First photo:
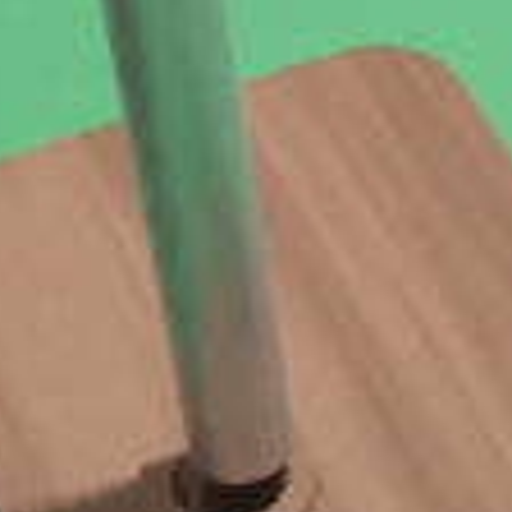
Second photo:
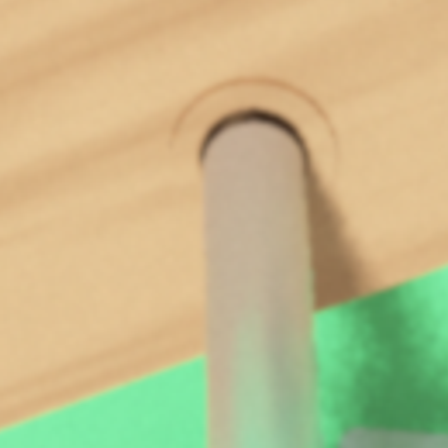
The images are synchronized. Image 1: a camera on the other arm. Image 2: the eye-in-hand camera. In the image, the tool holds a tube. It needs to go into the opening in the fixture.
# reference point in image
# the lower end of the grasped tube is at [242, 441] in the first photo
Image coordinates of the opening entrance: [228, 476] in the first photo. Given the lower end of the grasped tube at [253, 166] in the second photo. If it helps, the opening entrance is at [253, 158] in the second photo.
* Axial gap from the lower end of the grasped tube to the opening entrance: 5 mm
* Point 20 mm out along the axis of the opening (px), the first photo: [209, 323]

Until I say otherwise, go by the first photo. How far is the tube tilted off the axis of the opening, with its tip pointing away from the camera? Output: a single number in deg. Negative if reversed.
0.7

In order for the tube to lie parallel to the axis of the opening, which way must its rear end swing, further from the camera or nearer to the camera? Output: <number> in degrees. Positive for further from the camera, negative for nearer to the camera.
0.7
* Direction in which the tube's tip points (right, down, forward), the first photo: [0.06, 0.74, 0.67]
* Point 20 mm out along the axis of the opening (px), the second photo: [254, 263]

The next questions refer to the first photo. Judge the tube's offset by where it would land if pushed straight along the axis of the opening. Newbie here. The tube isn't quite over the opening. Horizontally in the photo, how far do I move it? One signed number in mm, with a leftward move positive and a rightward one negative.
+2 mm
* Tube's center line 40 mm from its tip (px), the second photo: [263, 412]
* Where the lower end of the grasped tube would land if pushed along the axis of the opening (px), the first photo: [246, 475]
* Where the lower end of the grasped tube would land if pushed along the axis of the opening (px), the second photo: [252, 143]
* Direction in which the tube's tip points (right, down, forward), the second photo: [-0.02, -0.65, 0.76]
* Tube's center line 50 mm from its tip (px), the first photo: [168, 27]
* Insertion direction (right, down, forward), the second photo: [0.00, -0.62, 0.79]

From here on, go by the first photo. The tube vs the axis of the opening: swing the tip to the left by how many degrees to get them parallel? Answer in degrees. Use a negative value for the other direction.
2.3

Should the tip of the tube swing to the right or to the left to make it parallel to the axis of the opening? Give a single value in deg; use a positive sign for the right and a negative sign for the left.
-2.3

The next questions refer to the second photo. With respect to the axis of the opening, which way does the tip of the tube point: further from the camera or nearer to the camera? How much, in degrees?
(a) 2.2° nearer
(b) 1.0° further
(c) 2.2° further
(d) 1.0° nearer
a

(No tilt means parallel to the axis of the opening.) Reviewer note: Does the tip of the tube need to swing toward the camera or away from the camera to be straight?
The tip needs to swing 2.2° away from the camera.
